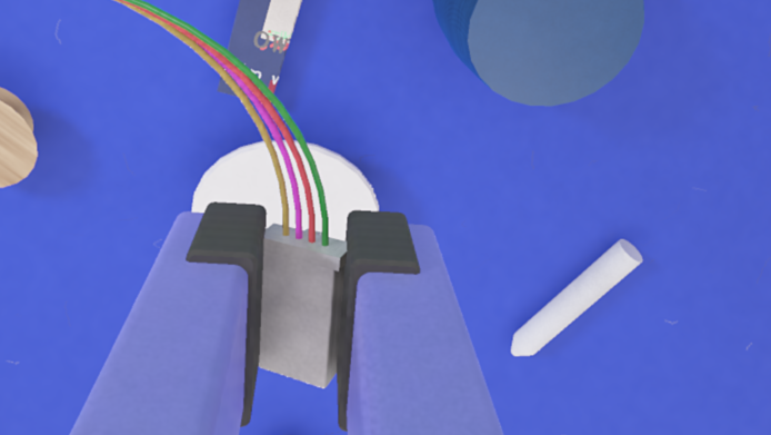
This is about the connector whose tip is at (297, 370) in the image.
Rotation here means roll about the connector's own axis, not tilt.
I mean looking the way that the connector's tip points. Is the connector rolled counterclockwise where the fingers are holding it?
No
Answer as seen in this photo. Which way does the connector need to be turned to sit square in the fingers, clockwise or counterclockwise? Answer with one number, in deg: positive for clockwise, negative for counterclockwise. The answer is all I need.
-24
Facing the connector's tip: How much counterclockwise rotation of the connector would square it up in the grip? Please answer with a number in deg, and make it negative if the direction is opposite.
-24
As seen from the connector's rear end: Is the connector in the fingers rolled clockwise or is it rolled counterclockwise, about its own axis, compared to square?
Clockwise
